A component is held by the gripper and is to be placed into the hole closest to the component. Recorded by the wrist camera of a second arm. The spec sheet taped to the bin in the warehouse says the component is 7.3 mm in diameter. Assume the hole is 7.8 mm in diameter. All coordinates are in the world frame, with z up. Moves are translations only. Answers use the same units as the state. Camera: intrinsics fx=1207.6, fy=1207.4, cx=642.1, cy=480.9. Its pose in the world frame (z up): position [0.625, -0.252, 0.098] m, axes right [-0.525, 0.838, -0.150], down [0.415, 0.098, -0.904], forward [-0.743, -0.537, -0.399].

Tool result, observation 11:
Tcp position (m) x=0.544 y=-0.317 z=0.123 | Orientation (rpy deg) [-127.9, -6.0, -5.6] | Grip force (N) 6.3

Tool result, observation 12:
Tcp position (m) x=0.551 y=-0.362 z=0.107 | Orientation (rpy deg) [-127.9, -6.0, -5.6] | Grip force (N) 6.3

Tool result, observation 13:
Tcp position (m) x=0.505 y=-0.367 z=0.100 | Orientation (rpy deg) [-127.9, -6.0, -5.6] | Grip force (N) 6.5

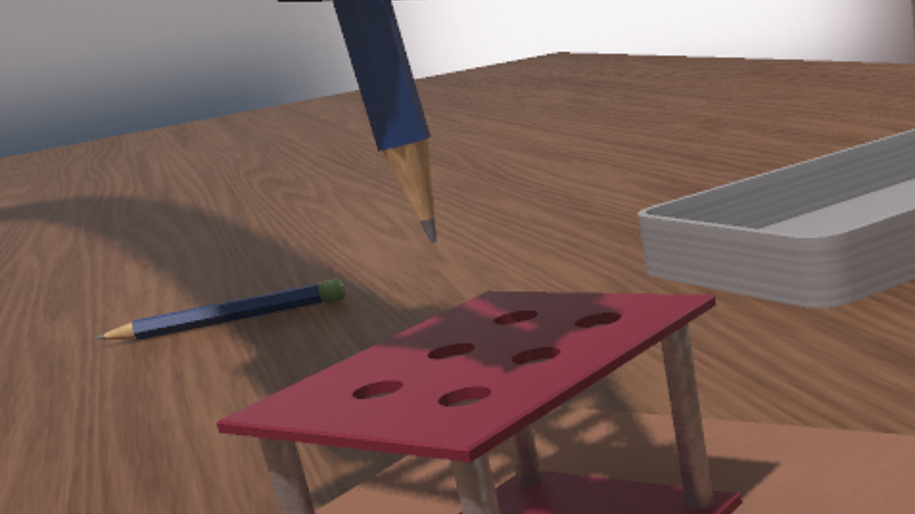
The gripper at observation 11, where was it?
x=0.544 y=-0.317 z=0.123
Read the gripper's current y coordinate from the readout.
-0.367 m
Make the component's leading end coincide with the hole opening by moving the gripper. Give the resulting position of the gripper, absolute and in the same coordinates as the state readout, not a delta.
x=0.505 y=-0.368 z=0.078
